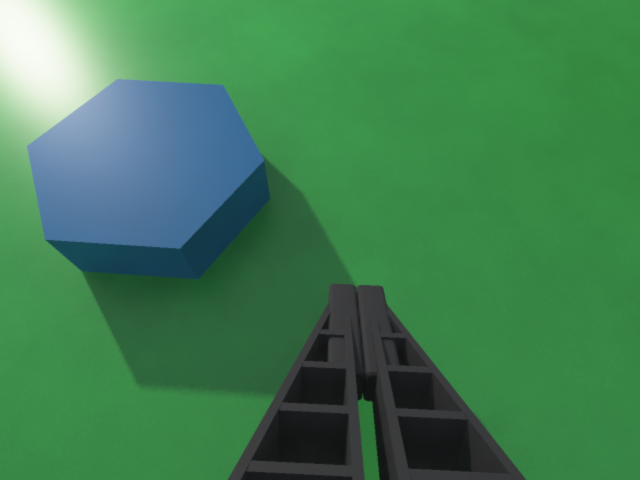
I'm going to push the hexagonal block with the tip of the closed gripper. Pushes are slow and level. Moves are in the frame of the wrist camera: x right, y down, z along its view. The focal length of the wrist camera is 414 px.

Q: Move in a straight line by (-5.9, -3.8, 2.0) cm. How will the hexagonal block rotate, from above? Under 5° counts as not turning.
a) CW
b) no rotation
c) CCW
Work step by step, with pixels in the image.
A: The push goes from (355, 295) to (183, 181).
In the image, it goes mostly left.
The center of mass is at (155, 173). Projected to the push's height, it's at (151, 165).
The push's line passes through the center of mass.
Pushing left, through the center of mass, slides it with almost no turn.
Answer: b

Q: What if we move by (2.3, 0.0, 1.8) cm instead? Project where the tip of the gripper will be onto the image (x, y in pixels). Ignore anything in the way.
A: (416, 289)
